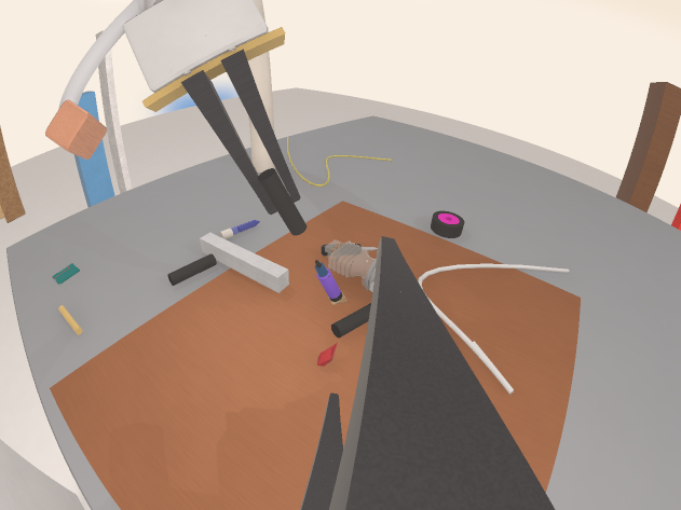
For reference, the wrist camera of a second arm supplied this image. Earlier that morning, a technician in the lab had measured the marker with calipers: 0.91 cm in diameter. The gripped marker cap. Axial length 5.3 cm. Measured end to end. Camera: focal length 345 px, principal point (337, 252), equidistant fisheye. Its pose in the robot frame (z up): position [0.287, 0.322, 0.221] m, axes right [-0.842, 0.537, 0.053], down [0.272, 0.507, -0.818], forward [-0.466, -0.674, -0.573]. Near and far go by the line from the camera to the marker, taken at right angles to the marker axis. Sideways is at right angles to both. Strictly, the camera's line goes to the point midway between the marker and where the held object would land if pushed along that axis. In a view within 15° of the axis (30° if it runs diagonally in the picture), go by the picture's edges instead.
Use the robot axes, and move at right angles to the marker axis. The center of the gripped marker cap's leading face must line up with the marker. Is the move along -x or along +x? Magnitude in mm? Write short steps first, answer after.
Move right ≈ 0.0 mm, along [-0.90, 0.18, 0.40]
Move farther from the camera ≈ 3.7 mm, along [-0.19, -0.98, 0.02]
x: 0.0 × -0.9 + 3.7 × -0.19 = -0.7 mm
Answer: 0.7 mm -x
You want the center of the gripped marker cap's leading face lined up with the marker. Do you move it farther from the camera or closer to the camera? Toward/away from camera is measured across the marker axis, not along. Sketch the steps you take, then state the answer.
Leading end at (299, 229), marker at (316, 261)
Gap along the axis ≈ 39.8 mm
Pushed straight on, it lands at (317, 263)
Its miss has a component of 3.0 px closer to the camera
Scale that way ≈ 0.81 px/mm
Offset = 3.0 / 0.81 = 3.7 mm
Answer: farther
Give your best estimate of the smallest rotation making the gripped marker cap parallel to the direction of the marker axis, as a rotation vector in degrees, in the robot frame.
[0, -2, 0]
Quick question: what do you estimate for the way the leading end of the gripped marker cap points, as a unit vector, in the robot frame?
[-0.43, 0.06, -0.90]
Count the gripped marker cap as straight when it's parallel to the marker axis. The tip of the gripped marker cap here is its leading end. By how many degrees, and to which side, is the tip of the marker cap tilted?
2° to the right
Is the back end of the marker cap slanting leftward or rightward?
It slants leftward.
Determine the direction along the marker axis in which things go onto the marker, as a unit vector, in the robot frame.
[-0.40, 0.06, -0.91]
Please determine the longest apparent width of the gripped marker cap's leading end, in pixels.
17
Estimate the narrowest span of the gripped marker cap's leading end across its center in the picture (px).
10
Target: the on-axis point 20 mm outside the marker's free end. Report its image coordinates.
(307, 244)
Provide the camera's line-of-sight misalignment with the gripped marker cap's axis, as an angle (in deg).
54
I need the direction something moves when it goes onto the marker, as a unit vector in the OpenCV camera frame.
[0.32, 0.67, 0.67]
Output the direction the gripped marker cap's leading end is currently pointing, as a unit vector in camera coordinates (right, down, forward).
[0.35, 0.65, 0.67]
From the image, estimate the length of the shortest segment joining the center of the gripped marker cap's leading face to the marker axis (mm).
3.7
